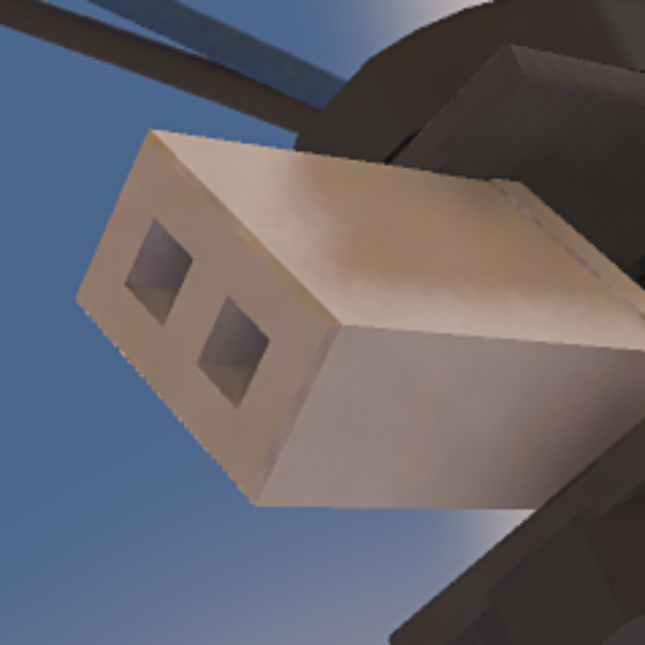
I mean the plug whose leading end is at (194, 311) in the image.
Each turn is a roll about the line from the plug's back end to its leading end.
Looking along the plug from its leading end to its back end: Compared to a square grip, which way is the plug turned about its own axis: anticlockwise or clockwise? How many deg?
22° anticlockwise

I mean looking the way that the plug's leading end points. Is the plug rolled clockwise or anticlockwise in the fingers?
Clockwise

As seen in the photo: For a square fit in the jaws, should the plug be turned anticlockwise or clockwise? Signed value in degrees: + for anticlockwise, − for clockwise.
-22
